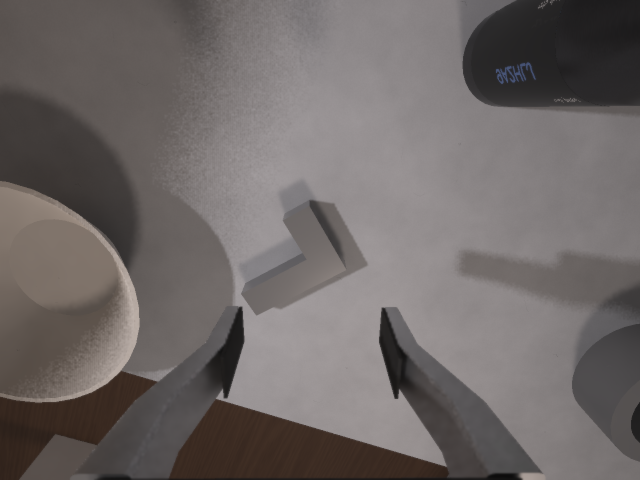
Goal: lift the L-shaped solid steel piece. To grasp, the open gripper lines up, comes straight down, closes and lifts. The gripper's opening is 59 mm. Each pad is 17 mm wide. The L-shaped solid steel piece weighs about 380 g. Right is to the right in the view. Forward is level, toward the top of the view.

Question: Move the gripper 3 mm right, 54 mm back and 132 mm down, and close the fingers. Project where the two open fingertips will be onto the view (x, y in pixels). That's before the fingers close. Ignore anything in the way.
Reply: (280, 292) and (353, 293)

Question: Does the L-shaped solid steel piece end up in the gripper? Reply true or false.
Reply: false

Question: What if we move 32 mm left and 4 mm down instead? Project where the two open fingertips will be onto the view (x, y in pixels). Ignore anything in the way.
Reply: (172, 319) and (307, 320)

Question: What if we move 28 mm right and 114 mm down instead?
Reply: (310, 237) and (391, 238)

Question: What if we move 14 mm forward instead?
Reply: (241, 295) and (381, 296)
